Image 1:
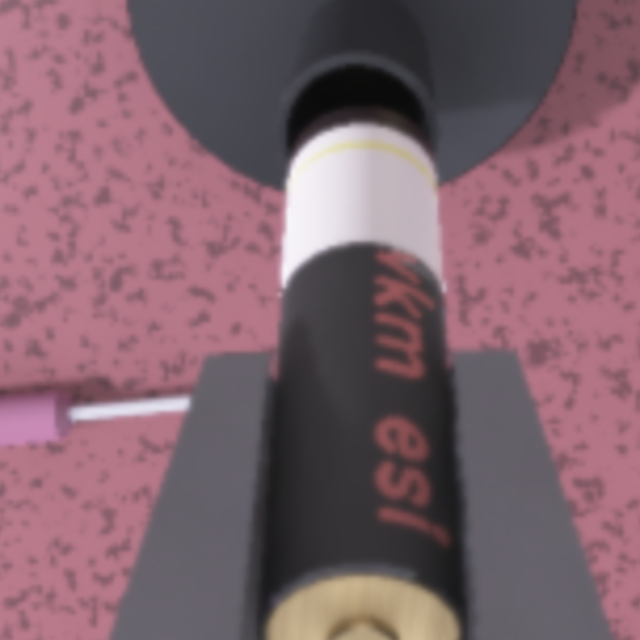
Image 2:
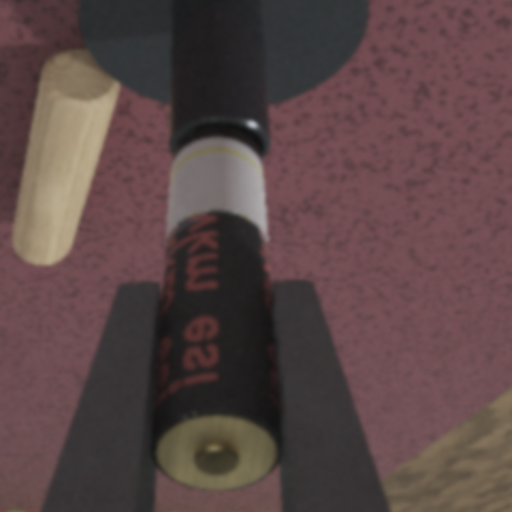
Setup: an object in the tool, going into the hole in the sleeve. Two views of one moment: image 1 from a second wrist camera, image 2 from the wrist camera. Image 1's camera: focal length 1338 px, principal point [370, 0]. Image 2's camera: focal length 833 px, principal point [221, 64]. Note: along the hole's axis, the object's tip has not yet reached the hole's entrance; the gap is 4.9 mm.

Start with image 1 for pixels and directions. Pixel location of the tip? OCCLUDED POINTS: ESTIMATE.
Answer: [362, 163]

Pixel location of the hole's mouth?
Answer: [357, 134]

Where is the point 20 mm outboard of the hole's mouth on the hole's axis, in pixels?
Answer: [353, 183]

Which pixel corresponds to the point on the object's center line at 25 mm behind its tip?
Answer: [362, 304]

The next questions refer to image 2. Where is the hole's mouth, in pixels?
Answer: [220, 147]

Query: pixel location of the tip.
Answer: [216, 161]

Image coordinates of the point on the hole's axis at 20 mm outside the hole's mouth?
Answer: [221, 234]

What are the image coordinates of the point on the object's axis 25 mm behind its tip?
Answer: [216, 248]

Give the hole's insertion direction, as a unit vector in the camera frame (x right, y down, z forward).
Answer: [-0.02, -0.78, 0.62]

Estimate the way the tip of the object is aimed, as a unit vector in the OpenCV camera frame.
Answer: [-0.01, -0.52, 0.85]

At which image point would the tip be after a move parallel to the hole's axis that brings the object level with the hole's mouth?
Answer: [216, 141]

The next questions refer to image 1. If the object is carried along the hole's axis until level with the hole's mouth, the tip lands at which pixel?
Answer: [363, 152]

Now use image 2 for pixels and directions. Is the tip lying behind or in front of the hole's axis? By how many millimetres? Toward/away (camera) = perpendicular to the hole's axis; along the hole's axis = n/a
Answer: 2.4 mm in front

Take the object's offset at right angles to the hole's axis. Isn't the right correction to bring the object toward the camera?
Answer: No

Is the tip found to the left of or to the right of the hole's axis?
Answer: left

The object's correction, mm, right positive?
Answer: 0.7 mm

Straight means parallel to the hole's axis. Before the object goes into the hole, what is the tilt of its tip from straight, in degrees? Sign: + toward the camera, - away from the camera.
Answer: -20°

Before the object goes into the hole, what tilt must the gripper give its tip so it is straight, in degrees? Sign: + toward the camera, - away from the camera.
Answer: +20°

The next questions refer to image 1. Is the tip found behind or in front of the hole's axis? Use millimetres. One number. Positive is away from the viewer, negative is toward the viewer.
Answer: 2.4
